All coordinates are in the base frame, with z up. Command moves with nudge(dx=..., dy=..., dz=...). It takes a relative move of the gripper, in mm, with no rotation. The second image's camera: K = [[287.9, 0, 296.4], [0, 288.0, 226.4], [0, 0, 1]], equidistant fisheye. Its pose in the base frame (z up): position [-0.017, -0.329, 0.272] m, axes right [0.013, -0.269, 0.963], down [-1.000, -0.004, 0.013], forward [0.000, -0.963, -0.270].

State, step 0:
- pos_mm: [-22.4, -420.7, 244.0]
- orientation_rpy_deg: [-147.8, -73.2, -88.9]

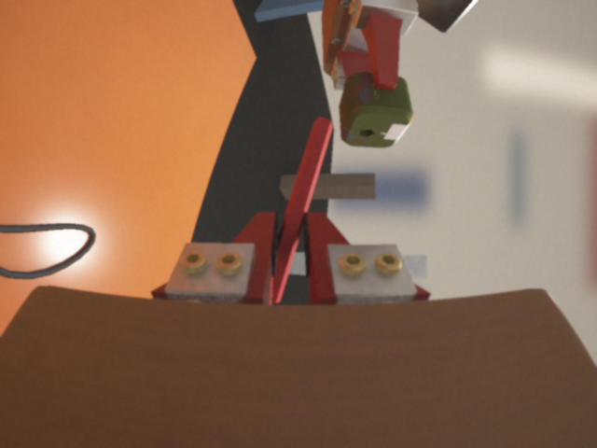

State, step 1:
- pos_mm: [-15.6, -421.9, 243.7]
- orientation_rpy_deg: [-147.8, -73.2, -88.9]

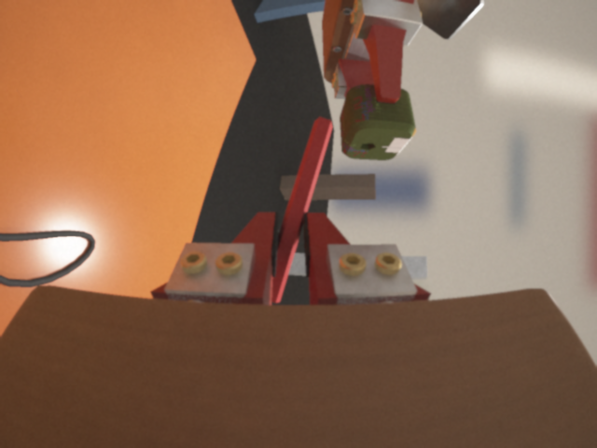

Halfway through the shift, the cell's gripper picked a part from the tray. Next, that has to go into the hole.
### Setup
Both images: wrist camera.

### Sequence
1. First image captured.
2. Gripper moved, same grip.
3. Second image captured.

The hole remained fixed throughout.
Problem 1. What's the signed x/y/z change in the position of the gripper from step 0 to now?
[6.8, -1.2, -0.3]
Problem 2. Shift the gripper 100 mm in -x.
nudge(dx=-100.0, dy=0.0, dz=0.0)
